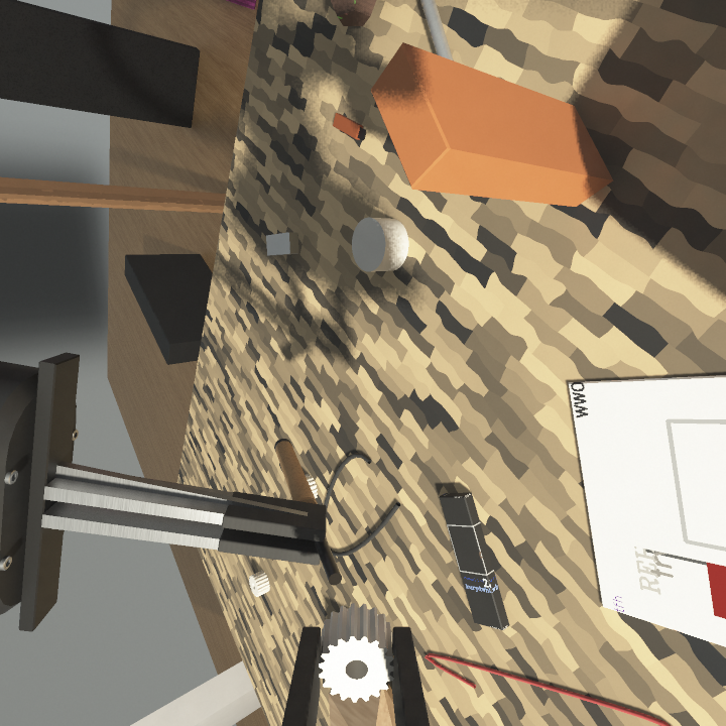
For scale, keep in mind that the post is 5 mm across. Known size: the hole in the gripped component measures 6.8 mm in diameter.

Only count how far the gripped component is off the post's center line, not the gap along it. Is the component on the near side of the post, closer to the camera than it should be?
No
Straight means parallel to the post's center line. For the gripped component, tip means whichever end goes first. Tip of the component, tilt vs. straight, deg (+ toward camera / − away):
-7°
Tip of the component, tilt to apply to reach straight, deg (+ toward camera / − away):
7°
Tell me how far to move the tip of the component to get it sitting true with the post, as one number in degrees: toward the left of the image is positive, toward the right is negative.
16°
